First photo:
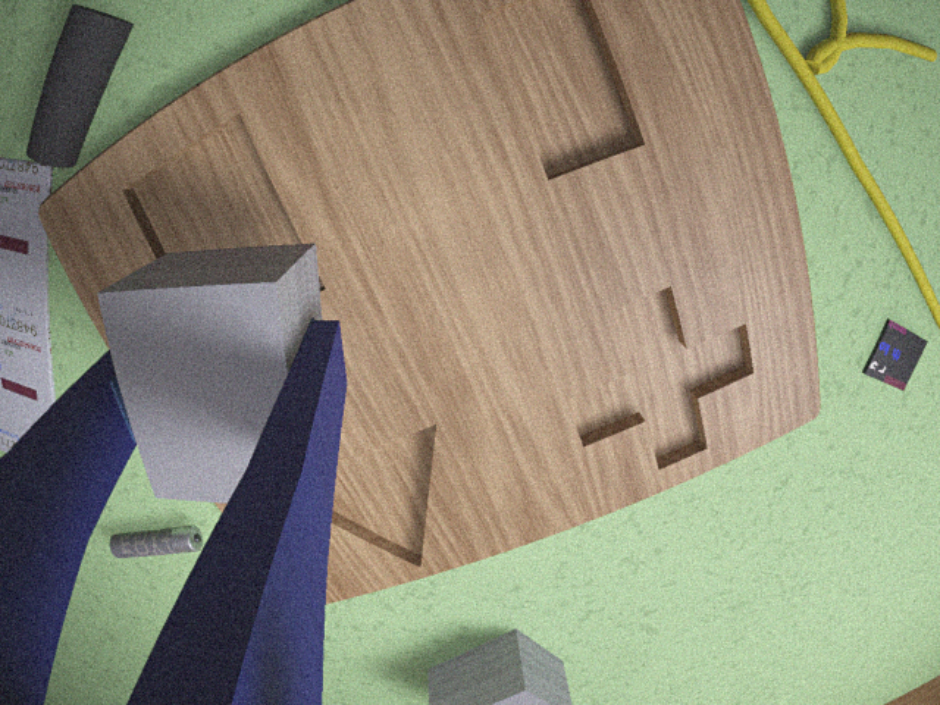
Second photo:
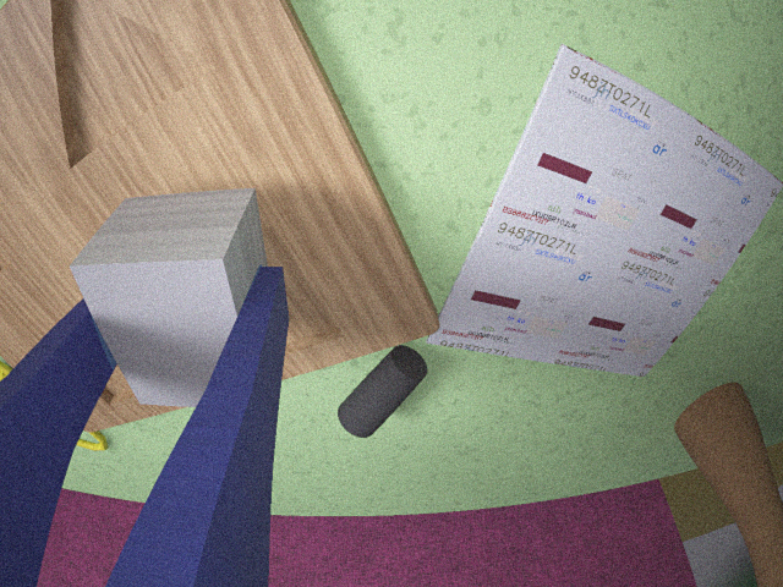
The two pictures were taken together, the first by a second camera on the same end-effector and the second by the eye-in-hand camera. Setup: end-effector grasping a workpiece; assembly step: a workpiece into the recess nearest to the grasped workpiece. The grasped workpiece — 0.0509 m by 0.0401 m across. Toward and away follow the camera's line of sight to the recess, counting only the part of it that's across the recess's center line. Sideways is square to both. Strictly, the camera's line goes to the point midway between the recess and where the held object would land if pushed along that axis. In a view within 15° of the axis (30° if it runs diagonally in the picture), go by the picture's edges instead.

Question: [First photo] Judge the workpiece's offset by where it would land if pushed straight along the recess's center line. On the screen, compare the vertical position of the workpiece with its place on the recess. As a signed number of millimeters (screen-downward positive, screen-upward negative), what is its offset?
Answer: +26.2 mm
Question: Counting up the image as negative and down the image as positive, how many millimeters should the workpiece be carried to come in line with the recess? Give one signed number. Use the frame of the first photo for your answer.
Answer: -26.2 mm
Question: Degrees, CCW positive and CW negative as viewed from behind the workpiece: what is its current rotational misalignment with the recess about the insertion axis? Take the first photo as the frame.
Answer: -23°
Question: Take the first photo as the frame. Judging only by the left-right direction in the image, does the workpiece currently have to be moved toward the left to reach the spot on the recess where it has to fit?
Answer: Yes
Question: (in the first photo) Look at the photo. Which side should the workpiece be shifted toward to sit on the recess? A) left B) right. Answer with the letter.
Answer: A
